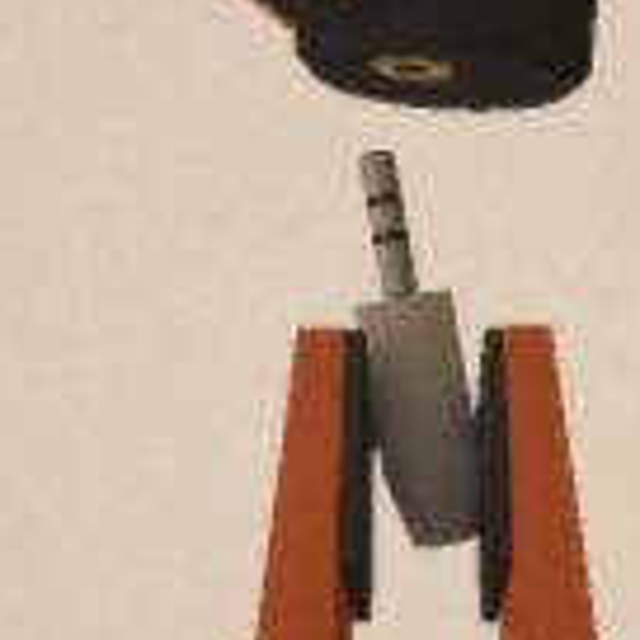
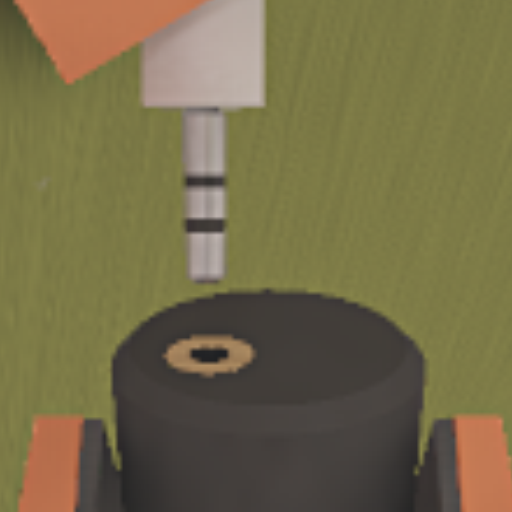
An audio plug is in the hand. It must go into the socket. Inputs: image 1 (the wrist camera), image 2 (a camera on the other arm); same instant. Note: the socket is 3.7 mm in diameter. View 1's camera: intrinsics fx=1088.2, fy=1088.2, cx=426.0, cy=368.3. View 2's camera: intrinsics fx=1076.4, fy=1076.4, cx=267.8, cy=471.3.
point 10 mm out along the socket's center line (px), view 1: x=404, y=174
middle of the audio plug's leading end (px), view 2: x=206, y=281
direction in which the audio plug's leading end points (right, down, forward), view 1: [-0.18, -0.98, -0.03]
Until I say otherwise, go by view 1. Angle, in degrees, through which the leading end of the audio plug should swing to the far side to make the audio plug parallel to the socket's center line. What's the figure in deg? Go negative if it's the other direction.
-1
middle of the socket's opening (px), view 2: x=209, y=354
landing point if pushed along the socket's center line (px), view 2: x=209, y=368
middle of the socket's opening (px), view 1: x=411, y=68
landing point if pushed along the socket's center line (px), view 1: x=381, y=66
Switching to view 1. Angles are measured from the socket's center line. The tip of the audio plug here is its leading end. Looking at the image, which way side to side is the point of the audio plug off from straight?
Left
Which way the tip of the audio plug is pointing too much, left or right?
It points too much to the left.
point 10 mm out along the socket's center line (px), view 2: x=206, y=248
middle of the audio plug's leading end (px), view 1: x=375, y=152
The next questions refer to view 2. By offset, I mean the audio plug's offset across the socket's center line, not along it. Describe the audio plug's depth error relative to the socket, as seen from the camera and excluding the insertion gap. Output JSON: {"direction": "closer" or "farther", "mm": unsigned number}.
{"direction": "closer", "mm": 3}
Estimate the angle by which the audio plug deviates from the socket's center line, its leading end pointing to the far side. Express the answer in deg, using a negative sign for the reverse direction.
-14
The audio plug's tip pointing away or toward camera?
toward
